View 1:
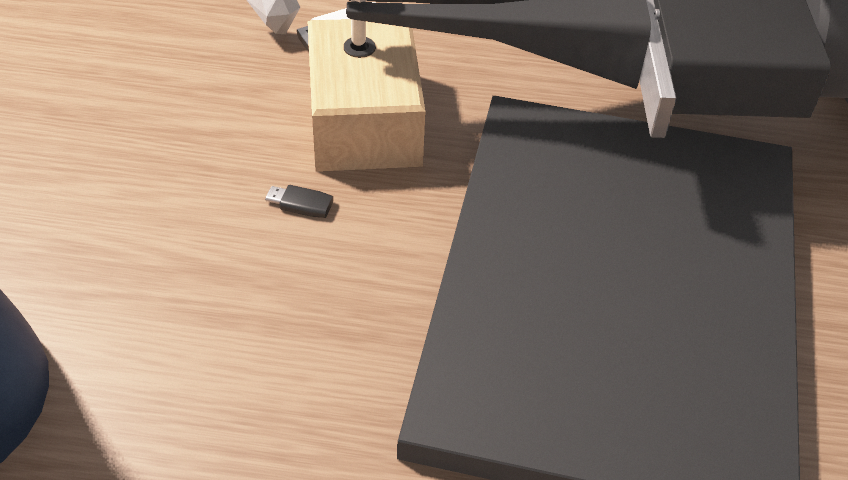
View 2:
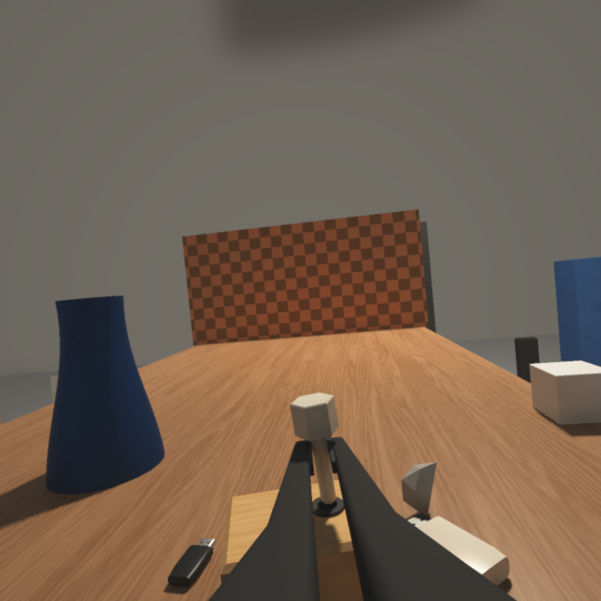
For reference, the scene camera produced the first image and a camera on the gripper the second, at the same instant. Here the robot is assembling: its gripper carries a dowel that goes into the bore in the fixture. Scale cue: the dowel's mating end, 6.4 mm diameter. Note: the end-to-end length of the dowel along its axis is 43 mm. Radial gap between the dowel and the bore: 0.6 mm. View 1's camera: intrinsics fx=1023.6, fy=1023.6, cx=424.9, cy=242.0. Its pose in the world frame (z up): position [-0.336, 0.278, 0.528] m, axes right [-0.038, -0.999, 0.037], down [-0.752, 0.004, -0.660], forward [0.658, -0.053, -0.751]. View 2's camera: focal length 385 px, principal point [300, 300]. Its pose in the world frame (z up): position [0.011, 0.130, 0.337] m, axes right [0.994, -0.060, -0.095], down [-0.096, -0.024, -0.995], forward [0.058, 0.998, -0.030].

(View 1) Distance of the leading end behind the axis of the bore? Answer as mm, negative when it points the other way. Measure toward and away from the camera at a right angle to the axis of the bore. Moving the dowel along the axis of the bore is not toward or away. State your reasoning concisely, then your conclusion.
View 1: leading end at [358, 43], bore at [359, 45]
View 2: leading end at [329, 502], bore at [327, 504]
Let g be the gap along the axis, d the offset away from view 1's camera, and s the offset to the right in view 1
s ≈ -0.4 mm
In view 1 it looks 0.7 mm out along the axis: 0.79 g + 0.61 d = 0.7
In view 2 it looks 0.9 mm across the axis (right is positive): 1.0 d + 0.09 s = 0.9
Solving: g = 0.2 mm, d = 0.9 mm
Final answer: 0.9
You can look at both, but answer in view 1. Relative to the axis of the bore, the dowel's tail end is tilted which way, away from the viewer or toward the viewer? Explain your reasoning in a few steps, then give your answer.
Leading end at [358, 43]
20 mm back along its center line: [358, 7]
If it were straight, that would be at [358, 5]
The difference has a component of 2.1 px toward the viewer
At about 1.43 px/mm, that's 2.1 / 1.43 = 1.5 mm
Its tail end leans asin(1.5 / 20) = 4° that way, so its leading end points away from the viewer
Final answer: Toward
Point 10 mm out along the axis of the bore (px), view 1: [359, 26]
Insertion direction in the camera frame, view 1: [-0.04, 0.66, 0.75]
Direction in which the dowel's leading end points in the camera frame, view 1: [-0.05, 0.60, 0.80]
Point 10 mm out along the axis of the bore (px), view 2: [325, 479]
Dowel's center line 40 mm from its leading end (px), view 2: [313, 407]
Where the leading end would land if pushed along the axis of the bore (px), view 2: [329, 503]
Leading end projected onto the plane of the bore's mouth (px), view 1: [358, 43]
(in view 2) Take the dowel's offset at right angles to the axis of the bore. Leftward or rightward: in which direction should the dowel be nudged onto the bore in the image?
Leftward
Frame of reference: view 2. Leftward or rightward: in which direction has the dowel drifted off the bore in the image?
Rightward
